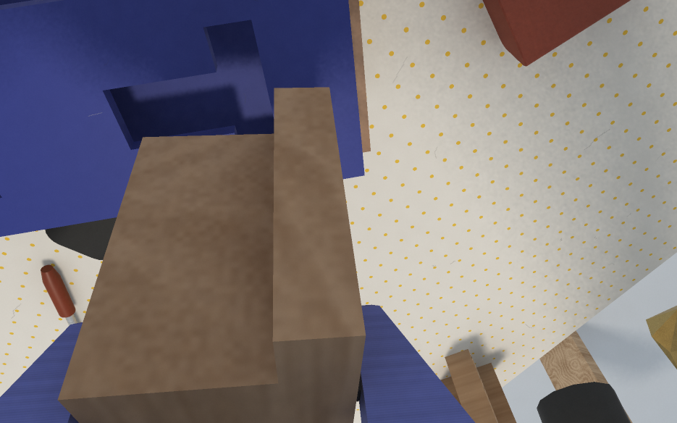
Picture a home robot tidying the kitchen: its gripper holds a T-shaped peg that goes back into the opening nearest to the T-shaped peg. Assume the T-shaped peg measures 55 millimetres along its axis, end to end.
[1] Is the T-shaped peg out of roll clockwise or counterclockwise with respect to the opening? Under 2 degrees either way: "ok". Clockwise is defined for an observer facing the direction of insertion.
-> clockwise
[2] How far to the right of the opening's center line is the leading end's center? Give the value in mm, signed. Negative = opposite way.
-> 13
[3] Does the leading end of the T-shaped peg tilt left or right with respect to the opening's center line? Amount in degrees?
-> 1 degree right
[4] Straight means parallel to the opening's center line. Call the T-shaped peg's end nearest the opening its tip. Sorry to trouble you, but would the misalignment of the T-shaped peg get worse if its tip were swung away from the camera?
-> No
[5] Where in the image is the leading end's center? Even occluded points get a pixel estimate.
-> (241, 165)
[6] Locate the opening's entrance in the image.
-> (193, 109)
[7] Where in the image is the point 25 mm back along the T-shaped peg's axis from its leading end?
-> (235, 251)
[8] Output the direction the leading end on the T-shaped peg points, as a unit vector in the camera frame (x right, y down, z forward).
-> [-0.10, -0.72, 0.69]
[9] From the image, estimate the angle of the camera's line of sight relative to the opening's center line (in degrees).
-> 29
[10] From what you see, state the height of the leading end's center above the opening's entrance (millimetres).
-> 23
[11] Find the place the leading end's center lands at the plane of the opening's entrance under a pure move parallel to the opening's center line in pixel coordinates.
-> (244, 114)
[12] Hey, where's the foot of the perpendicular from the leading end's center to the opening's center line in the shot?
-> (182, 160)
